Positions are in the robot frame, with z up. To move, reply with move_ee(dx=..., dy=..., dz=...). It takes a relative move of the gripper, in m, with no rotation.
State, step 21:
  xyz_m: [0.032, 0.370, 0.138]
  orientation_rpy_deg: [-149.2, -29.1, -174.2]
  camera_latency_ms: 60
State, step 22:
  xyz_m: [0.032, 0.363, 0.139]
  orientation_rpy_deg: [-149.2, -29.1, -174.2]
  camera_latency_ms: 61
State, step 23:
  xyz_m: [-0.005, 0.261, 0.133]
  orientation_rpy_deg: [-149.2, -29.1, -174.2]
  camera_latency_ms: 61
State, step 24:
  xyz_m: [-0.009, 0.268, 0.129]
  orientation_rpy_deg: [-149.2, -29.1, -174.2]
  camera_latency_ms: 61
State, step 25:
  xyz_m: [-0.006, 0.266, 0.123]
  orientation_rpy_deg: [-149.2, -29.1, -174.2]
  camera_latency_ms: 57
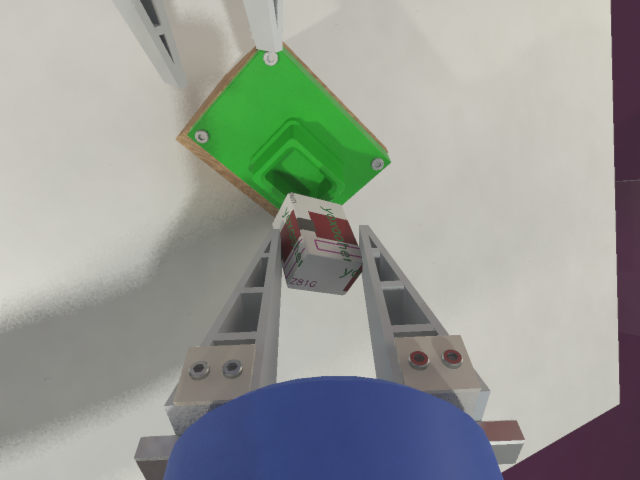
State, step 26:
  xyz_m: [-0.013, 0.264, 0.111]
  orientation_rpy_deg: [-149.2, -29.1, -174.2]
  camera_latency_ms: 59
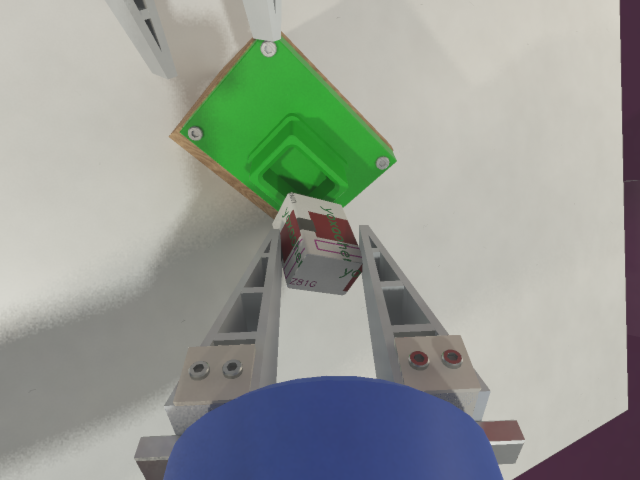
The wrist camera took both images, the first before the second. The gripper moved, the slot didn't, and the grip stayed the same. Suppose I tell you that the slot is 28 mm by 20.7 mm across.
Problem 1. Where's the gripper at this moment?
[-0.013, 0.264, 0.111]

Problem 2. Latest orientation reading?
[-149.2, -29.1, -174.2]

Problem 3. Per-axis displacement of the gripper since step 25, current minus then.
[-0.007, -0.002, -0.012]
